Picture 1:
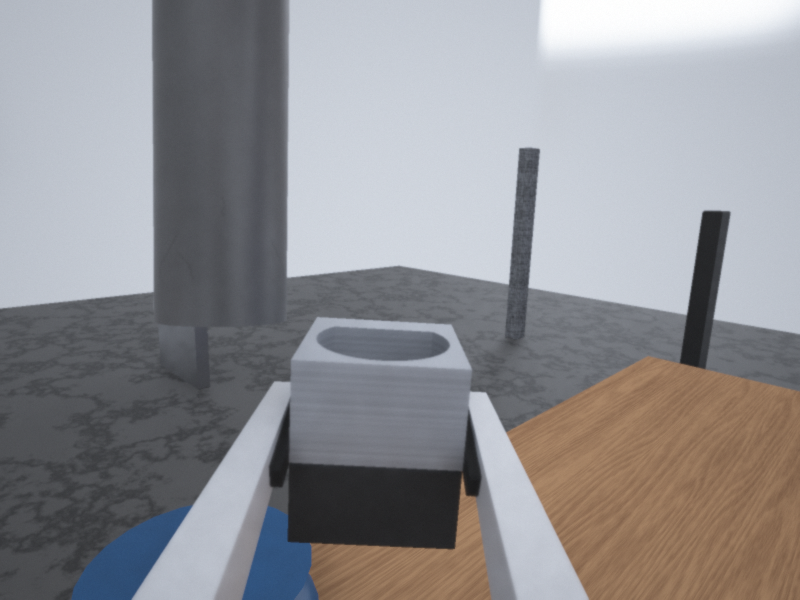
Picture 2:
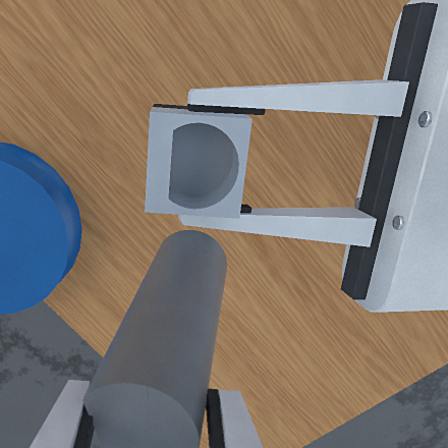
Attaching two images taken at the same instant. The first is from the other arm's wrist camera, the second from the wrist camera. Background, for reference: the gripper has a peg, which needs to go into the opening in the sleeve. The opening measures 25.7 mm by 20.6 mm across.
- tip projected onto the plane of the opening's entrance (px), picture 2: (190, 262)
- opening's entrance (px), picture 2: (196, 167)
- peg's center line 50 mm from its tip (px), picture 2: (164, 344)
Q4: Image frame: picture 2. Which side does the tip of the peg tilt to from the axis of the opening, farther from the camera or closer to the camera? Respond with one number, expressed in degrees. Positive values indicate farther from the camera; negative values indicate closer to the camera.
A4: 0
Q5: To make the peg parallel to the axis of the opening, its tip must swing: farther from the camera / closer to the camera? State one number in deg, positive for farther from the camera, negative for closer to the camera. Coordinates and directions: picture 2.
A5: 0
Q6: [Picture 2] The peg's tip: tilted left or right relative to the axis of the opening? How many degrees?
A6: right, 9°
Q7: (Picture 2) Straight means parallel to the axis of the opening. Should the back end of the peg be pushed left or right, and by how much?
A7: Right, 9°
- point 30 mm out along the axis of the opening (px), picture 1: (392, 180)
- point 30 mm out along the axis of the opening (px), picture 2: (200, 189)
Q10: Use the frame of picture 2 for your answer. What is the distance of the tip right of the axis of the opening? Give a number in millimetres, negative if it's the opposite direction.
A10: -5.1
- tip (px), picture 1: (222, 320)
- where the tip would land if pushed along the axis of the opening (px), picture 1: (222, 331)
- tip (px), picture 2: (190, 264)
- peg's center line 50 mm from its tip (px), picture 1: (223, 48)
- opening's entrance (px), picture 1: (383, 339)
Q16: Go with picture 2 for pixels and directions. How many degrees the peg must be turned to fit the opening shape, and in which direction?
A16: 21° clockwise
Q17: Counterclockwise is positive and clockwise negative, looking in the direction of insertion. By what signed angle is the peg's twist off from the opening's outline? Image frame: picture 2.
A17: +21°
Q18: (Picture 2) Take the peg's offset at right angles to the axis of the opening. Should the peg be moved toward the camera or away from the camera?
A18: toward the camera
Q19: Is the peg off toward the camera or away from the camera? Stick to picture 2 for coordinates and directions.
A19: away from the camera
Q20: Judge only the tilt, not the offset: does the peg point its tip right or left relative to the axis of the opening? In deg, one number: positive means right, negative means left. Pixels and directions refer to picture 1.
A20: 1
